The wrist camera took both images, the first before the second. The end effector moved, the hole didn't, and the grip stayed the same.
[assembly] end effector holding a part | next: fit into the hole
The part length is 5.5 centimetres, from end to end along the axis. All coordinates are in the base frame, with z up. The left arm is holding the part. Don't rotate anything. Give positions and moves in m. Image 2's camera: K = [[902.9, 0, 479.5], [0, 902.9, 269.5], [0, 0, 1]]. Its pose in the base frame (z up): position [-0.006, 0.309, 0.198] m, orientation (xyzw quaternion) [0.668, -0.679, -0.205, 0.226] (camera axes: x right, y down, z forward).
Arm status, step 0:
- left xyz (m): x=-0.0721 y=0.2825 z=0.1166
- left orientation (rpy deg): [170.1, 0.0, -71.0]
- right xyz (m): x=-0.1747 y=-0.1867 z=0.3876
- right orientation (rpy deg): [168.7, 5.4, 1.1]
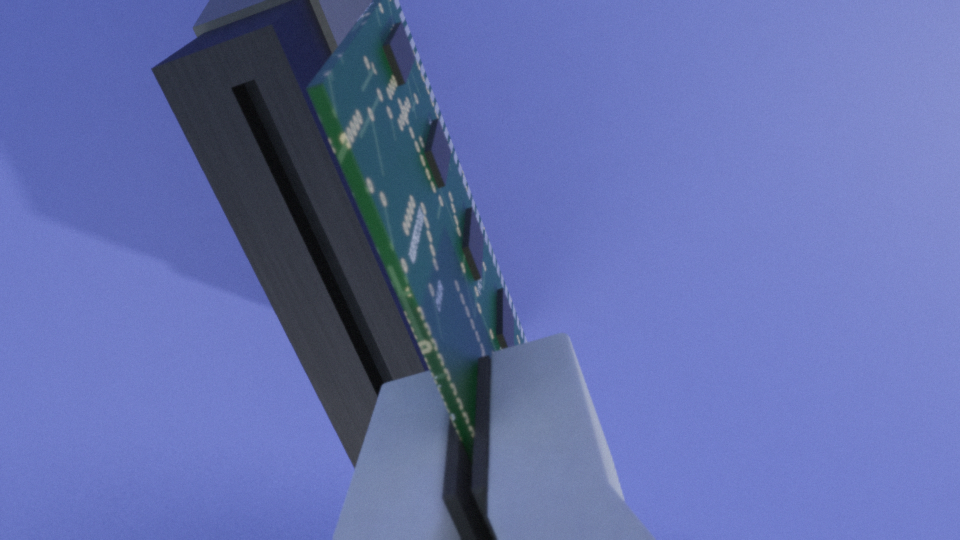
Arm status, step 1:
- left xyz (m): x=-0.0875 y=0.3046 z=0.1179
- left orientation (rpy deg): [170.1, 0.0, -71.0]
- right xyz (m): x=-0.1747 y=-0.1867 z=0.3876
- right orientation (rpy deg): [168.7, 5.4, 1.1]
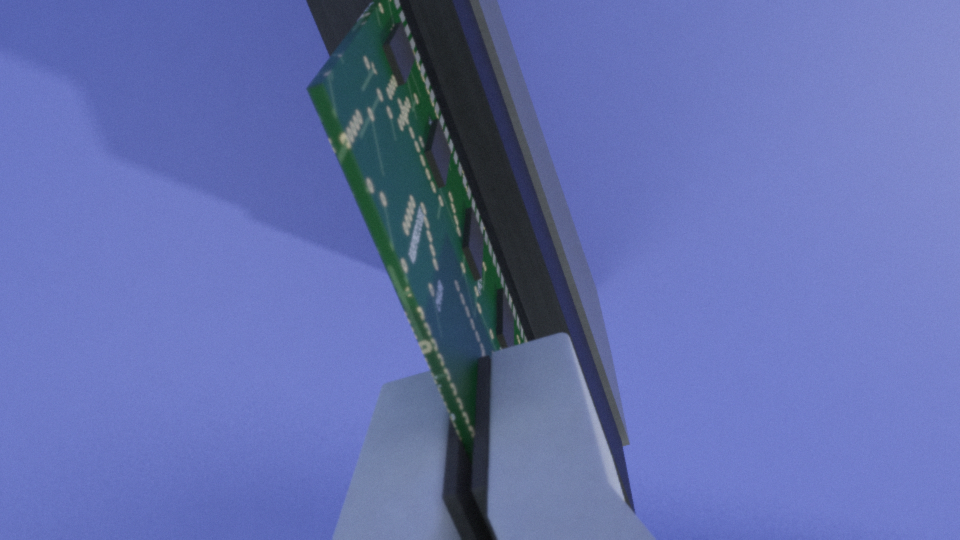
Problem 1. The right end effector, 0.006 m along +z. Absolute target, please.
x=-0.1747 y=-0.1867 z=0.3936
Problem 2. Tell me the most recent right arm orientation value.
[168.7, 5.4, 1.1]
